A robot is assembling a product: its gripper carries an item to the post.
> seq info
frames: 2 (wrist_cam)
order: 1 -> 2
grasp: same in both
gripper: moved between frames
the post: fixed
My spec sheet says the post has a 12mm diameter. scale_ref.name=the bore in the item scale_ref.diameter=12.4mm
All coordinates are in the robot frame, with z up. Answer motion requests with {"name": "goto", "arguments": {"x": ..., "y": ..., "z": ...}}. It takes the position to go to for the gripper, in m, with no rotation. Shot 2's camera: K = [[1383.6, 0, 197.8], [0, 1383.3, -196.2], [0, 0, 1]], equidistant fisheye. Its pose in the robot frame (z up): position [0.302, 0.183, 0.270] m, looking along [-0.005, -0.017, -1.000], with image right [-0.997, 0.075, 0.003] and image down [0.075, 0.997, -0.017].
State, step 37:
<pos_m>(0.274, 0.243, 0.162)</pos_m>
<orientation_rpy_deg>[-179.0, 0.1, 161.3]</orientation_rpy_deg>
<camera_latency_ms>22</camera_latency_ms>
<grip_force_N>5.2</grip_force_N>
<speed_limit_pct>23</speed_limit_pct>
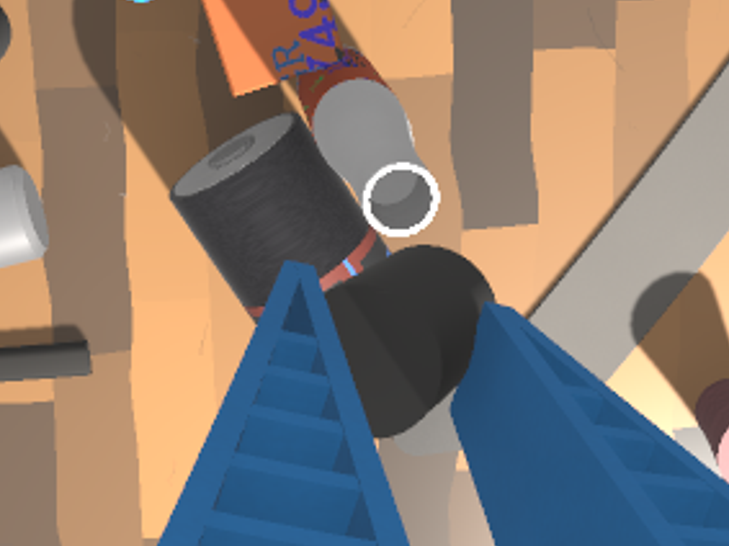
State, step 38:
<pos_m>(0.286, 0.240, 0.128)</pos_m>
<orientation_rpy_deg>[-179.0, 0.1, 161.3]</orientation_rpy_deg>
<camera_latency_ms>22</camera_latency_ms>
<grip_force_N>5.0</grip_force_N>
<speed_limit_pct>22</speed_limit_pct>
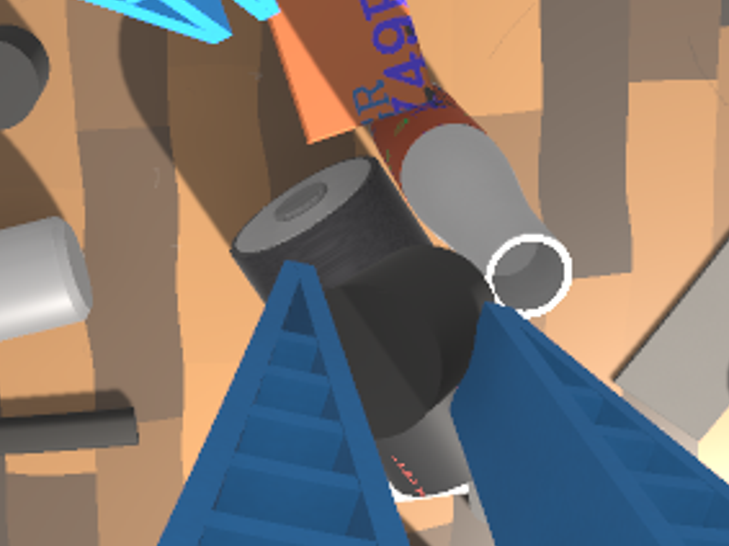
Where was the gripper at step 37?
(0.274, 0.243, 0.162)

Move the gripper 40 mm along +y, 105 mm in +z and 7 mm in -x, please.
{"name": "goto", "arguments": {"x": 0.279, "y": 0.280, "z": 0.233}}
